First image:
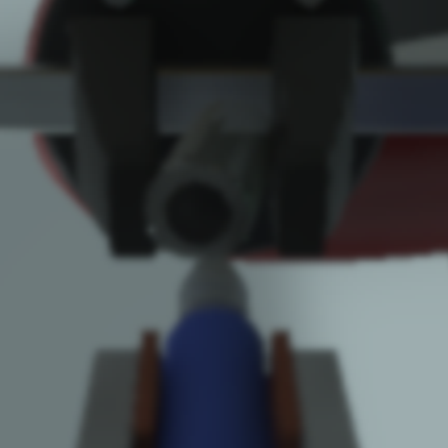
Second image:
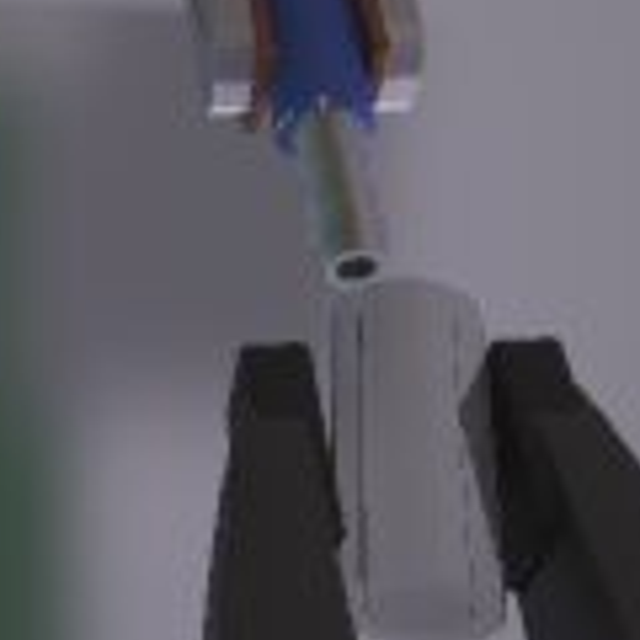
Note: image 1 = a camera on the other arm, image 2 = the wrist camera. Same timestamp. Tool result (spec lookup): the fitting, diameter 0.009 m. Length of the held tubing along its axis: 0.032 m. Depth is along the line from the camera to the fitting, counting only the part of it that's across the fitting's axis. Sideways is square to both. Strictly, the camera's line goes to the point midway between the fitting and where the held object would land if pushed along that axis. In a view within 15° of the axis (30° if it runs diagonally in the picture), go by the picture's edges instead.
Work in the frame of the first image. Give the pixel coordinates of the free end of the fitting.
(213, 282)
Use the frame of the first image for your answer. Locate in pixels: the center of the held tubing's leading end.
(197, 214)
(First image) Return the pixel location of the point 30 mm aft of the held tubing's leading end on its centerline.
(230, 147)
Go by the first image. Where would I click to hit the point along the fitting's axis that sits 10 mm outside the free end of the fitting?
(212, 253)
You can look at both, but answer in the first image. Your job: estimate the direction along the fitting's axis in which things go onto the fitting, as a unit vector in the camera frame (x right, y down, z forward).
[0.00, 0.49, -0.87]
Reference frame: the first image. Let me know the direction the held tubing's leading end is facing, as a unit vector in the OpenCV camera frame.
[-0.17, 0.49, -0.86]
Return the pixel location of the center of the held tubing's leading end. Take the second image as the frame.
(405, 319)
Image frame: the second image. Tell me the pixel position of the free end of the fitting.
(356, 269)
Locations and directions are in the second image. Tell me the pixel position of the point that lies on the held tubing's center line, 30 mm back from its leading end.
(416, 596)
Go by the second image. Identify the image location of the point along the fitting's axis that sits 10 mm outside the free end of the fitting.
(374, 344)
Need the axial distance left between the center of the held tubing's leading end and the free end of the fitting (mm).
11 mm
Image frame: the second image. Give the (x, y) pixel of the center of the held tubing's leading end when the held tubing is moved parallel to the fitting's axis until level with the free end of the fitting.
(385, 238)
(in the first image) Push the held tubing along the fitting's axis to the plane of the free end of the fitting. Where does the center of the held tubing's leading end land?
(197, 243)
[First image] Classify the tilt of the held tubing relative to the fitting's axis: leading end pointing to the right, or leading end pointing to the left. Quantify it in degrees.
left, 10°
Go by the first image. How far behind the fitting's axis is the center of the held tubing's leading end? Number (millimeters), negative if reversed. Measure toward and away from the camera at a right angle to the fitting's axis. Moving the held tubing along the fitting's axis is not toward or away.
-6
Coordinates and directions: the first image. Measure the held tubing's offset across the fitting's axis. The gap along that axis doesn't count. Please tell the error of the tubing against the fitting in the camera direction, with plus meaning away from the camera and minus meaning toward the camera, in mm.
-6 mm
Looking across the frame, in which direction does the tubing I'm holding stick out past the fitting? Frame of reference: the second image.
To the right.
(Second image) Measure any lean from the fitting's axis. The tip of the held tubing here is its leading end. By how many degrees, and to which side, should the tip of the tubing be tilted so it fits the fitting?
9° to the left
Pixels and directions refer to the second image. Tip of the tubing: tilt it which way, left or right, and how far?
9° to the left
